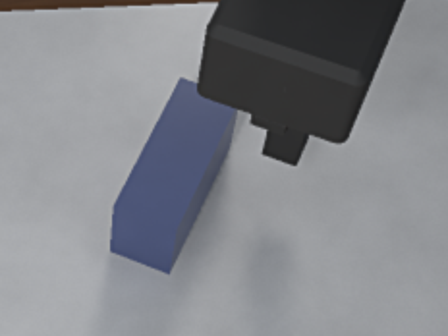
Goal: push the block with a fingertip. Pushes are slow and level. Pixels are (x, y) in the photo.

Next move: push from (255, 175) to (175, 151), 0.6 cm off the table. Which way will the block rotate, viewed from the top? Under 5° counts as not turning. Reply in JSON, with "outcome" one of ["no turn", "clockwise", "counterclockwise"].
{"outcome": "counterclockwise"}
